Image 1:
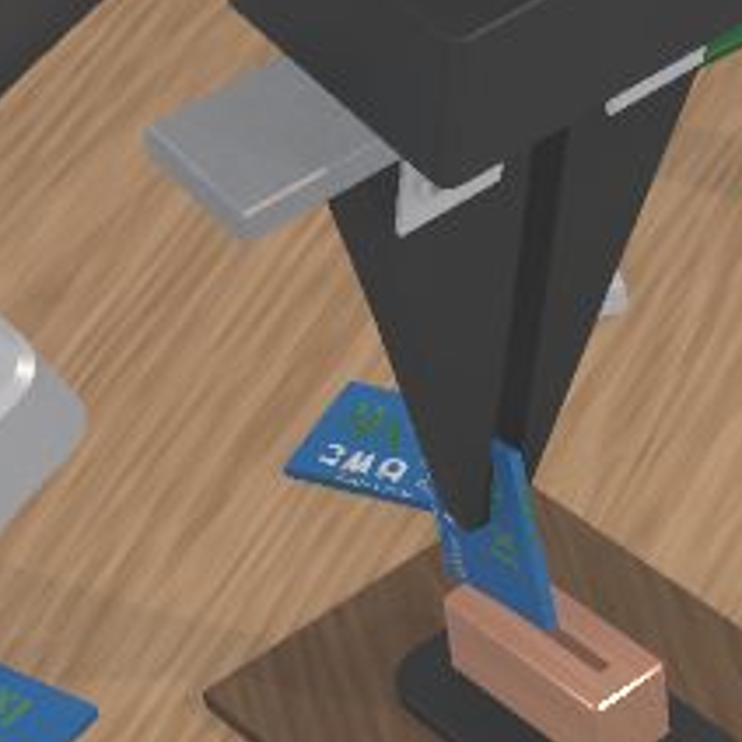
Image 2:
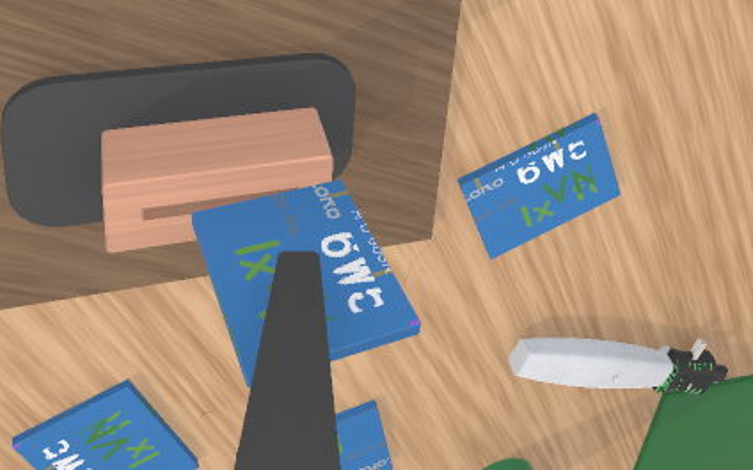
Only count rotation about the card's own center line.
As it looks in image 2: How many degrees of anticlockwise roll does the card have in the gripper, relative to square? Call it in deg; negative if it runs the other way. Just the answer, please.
0
